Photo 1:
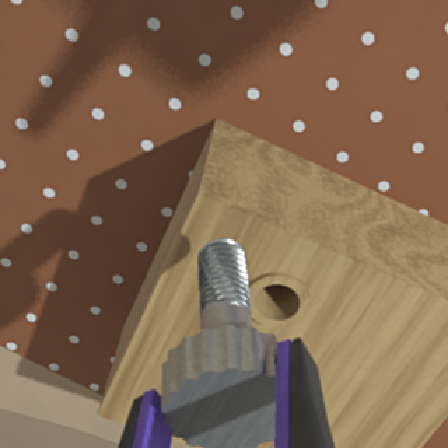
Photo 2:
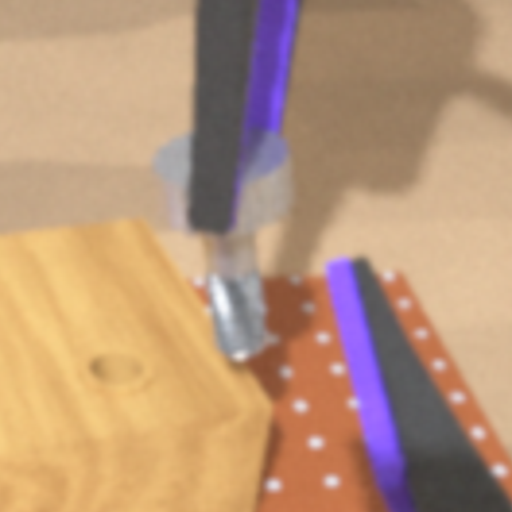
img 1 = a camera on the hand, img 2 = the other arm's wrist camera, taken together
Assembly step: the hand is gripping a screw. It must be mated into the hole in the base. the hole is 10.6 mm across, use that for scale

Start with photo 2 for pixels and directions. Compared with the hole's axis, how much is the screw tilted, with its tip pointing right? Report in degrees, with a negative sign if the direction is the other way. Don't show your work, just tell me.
12
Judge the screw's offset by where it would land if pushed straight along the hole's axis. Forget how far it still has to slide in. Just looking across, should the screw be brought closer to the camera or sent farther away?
farther away
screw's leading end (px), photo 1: [221, 255]
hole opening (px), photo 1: [277, 302]
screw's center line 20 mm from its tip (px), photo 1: [226, 327]
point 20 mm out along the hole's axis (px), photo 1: [273, 357]
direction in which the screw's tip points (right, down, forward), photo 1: [-0.14, -0.75, 0.65]
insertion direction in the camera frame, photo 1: [-0.01, -0.64, 0.77]
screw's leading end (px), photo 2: [240, 343]
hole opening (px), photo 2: [116, 368]
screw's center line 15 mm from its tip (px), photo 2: [233, 277]
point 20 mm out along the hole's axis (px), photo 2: [123, 285]
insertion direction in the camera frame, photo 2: [-0.09, 0.79, 0.61]
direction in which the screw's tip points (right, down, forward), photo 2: [0.12, 0.80, 0.59]
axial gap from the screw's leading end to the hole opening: 13.8 mm
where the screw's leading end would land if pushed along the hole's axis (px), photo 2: [231, 399]
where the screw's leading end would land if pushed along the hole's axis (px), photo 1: [228, 220]
